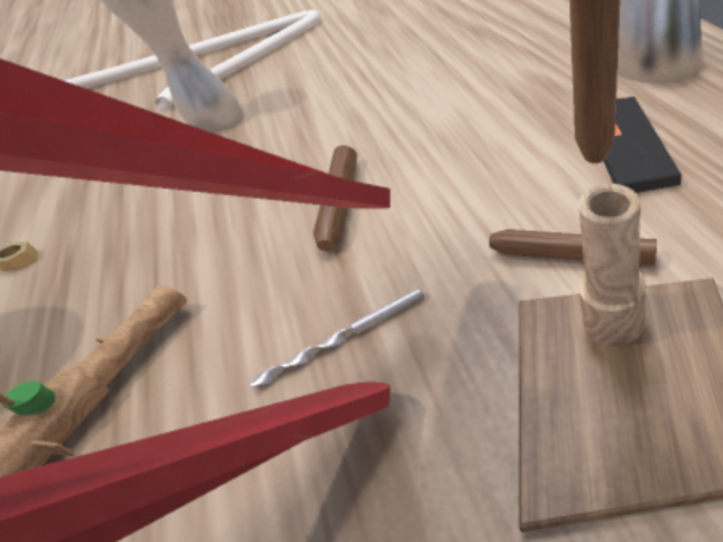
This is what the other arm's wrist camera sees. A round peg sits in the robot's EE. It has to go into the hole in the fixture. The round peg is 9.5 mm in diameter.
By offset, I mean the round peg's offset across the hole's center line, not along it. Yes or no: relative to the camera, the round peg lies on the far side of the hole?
Yes
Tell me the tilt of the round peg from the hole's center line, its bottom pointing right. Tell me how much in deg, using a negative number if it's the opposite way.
-3
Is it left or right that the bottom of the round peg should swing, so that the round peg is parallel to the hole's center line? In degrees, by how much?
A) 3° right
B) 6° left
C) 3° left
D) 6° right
A
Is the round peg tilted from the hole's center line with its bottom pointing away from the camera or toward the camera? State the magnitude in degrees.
away, 6°
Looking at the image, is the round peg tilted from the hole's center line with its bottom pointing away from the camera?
yes
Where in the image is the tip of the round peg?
(594, 156)
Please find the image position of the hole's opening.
(609, 201)
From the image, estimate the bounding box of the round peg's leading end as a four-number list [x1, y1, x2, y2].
[583, 148, 606, 163]
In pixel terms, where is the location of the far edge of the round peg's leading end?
(594, 148)
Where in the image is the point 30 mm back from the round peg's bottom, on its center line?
(594, 36)
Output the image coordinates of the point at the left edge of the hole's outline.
(588, 202)
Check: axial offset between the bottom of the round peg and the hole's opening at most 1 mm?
no
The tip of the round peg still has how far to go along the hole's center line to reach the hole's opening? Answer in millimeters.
8.4 mm
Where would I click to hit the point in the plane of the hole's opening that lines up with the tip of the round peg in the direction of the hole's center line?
(596, 183)
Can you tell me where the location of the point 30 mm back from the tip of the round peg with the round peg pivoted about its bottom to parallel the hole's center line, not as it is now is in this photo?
(587, 29)
